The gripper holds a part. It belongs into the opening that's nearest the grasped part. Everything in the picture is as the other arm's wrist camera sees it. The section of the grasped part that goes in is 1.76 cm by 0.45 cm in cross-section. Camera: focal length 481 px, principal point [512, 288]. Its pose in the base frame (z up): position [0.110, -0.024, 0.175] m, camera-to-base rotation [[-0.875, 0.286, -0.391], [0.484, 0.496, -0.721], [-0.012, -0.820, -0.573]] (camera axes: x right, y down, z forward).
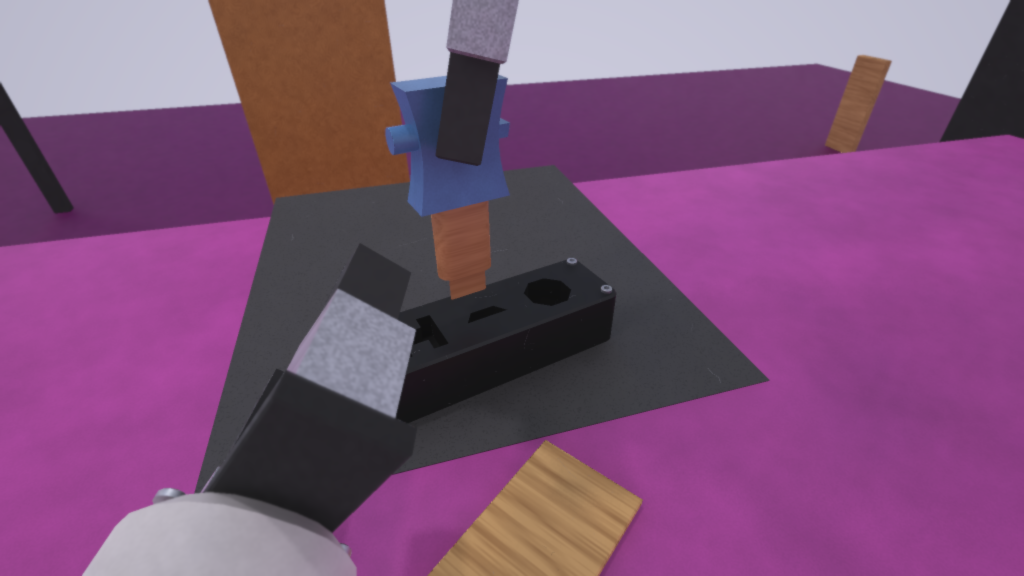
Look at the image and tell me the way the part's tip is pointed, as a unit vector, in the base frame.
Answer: [0.00, 0.00, -1.00]
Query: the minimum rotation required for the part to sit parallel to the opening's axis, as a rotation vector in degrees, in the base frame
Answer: [0, 0, 0]
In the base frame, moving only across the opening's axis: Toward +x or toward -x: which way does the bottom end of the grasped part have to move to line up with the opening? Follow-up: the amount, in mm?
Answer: 9 mm -x
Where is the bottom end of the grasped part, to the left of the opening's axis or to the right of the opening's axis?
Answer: left
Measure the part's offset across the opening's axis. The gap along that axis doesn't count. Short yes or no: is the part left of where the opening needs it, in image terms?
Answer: Yes
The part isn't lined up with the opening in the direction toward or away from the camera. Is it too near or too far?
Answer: Too near
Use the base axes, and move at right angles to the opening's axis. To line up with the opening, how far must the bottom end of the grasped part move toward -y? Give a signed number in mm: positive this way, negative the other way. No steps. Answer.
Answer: 0
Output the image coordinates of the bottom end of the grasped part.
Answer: [466, 292]
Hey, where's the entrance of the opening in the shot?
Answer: [484, 312]
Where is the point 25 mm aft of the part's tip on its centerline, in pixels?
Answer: [463, 245]
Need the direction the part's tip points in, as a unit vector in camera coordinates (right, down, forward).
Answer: [0.01, 0.82, 0.57]
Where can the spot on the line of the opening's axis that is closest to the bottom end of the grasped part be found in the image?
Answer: [483, 287]
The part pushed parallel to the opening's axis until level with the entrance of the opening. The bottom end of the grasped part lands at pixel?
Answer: [468, 318]
